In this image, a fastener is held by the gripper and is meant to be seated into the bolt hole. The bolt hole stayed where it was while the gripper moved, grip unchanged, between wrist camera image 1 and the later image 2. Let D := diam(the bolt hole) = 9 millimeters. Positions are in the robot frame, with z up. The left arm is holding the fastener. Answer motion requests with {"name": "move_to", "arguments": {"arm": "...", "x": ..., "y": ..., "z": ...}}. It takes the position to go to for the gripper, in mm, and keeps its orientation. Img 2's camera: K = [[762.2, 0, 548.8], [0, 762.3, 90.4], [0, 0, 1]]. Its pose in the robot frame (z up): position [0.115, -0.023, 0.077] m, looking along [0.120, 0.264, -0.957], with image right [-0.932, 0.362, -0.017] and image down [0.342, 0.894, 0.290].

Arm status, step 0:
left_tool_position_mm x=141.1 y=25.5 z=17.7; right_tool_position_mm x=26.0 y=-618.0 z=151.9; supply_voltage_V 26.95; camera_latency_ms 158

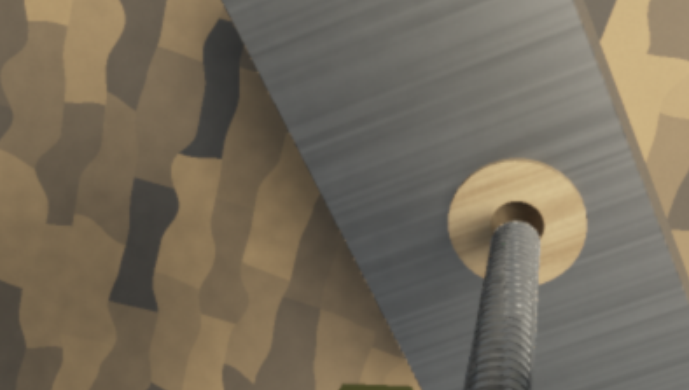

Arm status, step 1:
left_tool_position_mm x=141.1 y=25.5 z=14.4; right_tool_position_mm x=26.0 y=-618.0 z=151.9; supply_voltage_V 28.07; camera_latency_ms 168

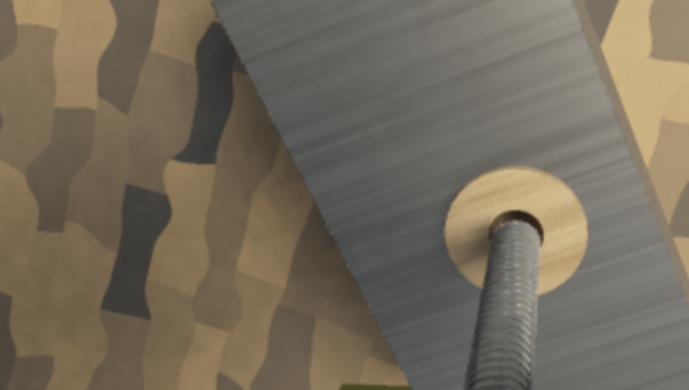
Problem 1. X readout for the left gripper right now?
141.1
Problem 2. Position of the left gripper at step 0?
x=141.1 y=25.5 z=17.7
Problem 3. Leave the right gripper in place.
{"name": "move_to", "arguments": {"arm": "right", "x": 26.0, "y": -618.0, "z": 151.9}}
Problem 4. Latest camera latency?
168 ms
